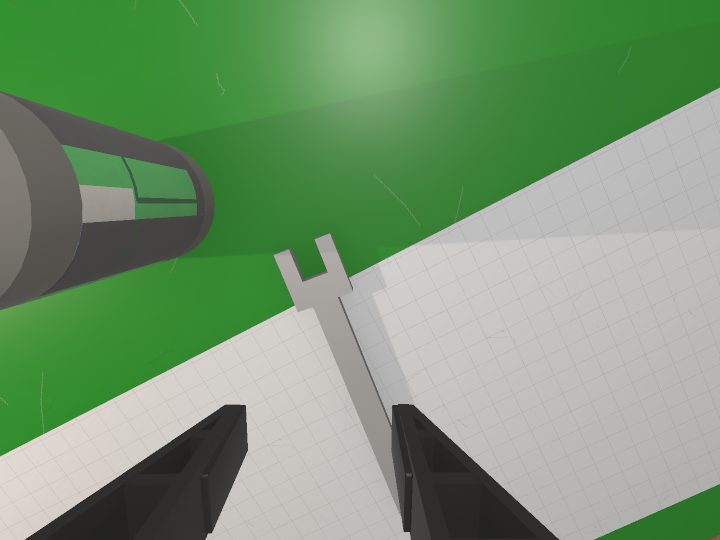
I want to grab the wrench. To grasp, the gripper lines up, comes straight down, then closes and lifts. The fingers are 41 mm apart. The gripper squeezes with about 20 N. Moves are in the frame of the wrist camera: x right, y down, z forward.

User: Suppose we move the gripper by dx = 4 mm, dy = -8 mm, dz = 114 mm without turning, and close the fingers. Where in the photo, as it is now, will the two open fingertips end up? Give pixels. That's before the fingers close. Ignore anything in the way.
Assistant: (311, 333) and (382, 333)

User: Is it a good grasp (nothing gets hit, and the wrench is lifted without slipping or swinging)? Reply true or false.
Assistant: true
